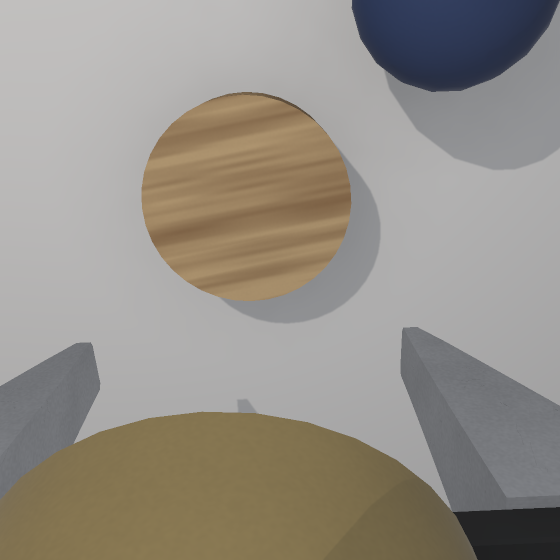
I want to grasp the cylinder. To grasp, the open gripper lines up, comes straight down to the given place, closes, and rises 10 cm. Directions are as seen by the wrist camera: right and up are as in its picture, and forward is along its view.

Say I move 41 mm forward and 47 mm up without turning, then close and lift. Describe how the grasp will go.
It's held firmly, and lifts cleanly.

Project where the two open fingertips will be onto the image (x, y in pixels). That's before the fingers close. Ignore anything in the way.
(136, 212) and (372, 201)

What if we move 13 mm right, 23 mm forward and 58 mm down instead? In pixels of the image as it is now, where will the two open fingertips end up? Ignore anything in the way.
(164, 536) and (426, 524)

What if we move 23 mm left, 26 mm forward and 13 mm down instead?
(53, 392) and (310, 380)

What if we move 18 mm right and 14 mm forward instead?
(173, 356) and (451, 343)

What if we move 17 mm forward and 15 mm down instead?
(115, 405) and (388, 392)

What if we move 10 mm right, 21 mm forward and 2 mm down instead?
(150, 358) and (416, 345)

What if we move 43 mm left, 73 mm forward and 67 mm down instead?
(55, 496) and (256, 487)

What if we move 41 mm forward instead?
(137, 345) and (374, 334)
